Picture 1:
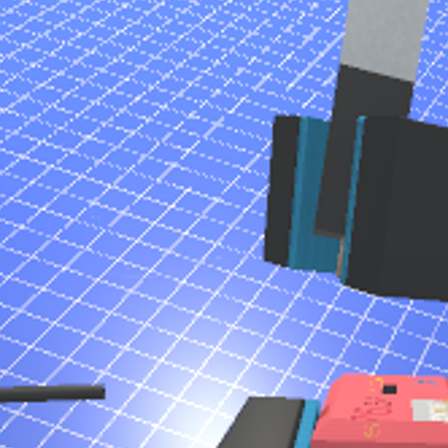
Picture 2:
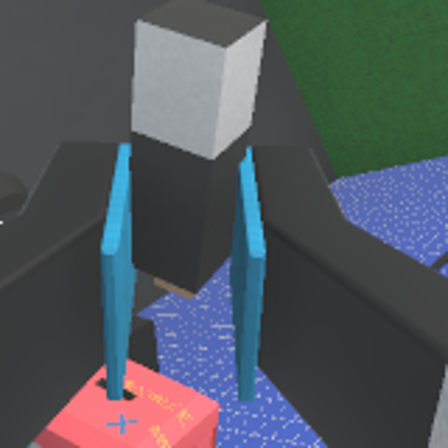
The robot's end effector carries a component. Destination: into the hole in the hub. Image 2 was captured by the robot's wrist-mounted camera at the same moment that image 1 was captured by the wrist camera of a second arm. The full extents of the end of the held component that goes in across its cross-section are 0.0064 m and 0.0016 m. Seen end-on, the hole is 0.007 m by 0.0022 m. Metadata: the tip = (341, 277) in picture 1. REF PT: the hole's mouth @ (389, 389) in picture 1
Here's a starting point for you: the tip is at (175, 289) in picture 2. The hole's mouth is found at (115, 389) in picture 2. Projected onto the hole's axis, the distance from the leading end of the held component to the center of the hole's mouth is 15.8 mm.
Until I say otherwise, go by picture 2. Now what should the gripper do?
Tilt the component's rear end 12° away from the viewer, pivoting on its tip. Twist it 6° clockwise, as seen from its rear end. Move the component 7.9 mm to the left and 3.7 mm toward the viewer. Then guide it straight in.

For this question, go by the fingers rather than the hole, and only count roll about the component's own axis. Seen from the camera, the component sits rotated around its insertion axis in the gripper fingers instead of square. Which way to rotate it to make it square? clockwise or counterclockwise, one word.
counterclockwise
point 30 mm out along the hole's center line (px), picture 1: (394, 176)
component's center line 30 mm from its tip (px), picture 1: (377, 61)
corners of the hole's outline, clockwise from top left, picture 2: (92, 384), (102, 377), (138, 395), (129, 402)
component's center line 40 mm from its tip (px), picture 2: (201, 31)
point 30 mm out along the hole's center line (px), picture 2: (123, 207)
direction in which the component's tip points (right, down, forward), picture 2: [-0.09, 0.78, 0.61]
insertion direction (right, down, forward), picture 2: [-0.08, 0.89, 0.44]
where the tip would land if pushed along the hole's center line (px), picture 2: (168, 377)
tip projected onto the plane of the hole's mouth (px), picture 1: (341, 381)

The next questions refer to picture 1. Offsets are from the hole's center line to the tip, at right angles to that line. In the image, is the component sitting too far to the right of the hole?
No

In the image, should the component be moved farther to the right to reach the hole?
Yes
